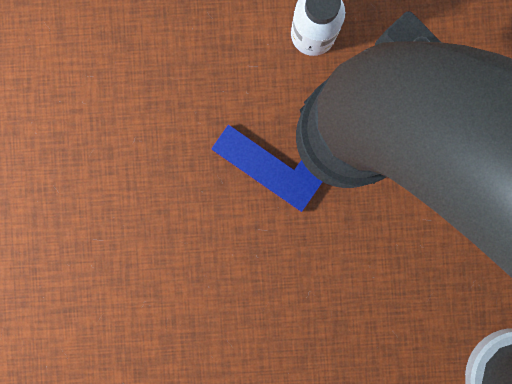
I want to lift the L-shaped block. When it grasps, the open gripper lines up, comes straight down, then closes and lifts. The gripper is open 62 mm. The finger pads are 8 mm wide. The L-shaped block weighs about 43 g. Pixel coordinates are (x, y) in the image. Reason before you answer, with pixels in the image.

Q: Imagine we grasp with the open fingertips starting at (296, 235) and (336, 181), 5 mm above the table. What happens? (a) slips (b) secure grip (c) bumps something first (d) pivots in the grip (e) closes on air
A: Way in: clear.
Between the pads: nothing. They close 5 mm to the side of it.
Answer: e
